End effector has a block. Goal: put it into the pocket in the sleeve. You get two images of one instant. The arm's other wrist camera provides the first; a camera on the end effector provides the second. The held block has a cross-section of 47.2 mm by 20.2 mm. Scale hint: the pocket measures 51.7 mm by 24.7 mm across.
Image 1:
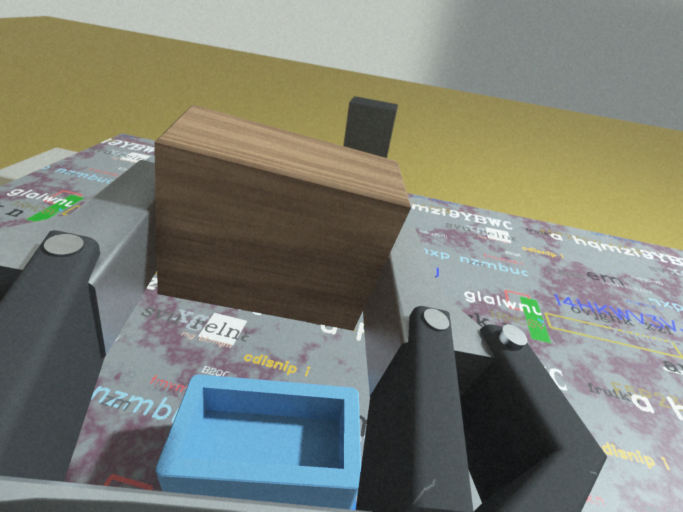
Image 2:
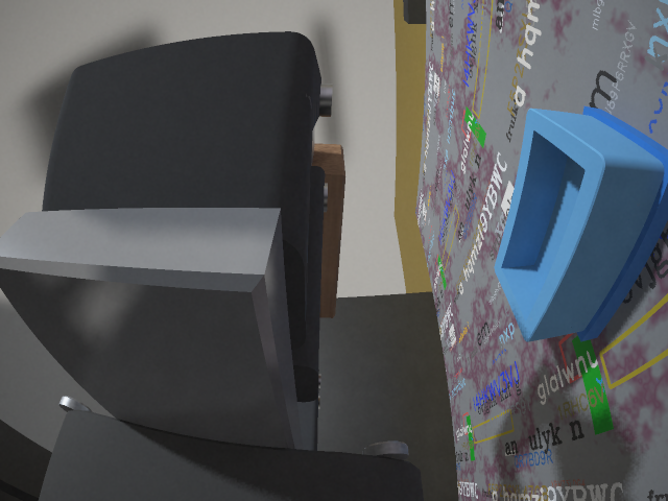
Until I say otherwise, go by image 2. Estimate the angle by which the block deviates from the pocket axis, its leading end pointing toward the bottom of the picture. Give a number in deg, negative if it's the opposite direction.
5.8
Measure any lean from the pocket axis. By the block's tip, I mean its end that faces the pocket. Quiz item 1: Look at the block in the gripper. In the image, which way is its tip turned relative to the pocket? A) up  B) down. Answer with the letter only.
B
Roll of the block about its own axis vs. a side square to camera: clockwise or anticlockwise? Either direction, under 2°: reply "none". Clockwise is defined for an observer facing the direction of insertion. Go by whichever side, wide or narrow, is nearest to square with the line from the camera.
clockwise
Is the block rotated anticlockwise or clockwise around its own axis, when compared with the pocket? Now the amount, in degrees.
anticlockwise, 1.4°
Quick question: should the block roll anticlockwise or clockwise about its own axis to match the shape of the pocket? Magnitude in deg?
clockwise, 1.4°
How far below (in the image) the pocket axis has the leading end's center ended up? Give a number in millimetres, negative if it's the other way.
-1.8
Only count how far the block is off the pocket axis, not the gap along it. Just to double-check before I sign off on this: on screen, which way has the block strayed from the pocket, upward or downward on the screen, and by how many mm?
Upward, 1.8 mm
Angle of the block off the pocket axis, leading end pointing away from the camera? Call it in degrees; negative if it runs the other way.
6.9
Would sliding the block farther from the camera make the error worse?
Yes
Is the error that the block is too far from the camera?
Yes
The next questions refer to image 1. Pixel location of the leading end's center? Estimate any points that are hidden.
[266, 286]
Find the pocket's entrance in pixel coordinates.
[268, 425]
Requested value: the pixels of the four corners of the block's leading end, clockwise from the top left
[187, 246], [348, 280], [350, 330], [161, 294]
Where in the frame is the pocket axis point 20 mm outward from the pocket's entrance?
[269, 390]
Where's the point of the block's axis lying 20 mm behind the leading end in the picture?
[279, 225]
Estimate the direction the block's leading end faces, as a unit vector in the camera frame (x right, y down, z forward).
[-0.28, 0.75, 0.59]
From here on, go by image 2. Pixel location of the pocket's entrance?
[535, 231]
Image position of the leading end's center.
[338, 236]
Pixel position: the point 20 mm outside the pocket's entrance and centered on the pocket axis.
[473, 234]
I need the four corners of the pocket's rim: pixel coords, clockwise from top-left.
[533, 130], [585, 170], [525, 321], [501, 268]
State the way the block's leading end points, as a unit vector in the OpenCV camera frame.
[1.00, 0.03, 0.04]
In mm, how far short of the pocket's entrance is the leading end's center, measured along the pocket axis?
56.8 mm
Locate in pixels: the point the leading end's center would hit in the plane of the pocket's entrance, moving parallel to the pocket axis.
[524, 225]
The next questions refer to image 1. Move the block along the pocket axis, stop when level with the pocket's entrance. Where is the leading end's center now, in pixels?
[264, 407]
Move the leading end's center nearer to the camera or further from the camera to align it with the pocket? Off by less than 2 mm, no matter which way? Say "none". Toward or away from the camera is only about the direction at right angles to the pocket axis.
nearer
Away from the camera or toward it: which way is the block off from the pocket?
away
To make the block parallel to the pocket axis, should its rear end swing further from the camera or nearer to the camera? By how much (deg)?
further, 3.3°
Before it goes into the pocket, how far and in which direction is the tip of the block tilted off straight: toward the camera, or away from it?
3.3° away from the camera
